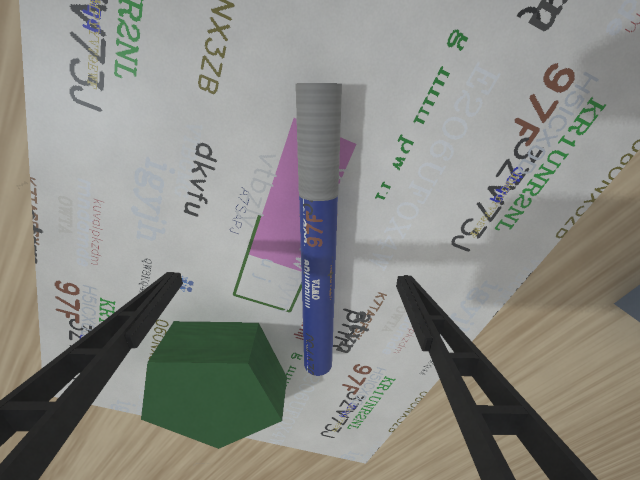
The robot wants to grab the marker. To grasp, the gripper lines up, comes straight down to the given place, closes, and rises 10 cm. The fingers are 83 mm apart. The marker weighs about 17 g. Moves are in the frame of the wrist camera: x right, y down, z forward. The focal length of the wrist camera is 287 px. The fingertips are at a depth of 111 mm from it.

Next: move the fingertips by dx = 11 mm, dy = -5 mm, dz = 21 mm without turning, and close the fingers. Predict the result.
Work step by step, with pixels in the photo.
Open fingertips: [229, 260] and [409, 263]
Their height above the table: 8 mm
Way in: clear.
The fingers overlap it by 8 mm from their tips.
Width at the pads: 15 mm
Once gripped, the pads press on it about 5° from head-on.
Weight: about 17 g
Center of mass: [318, 256], 3 mm horizontally from the middle of where it's gripped
The pads can hold that.
Answer: It's held firmly, and lifts cleanly.
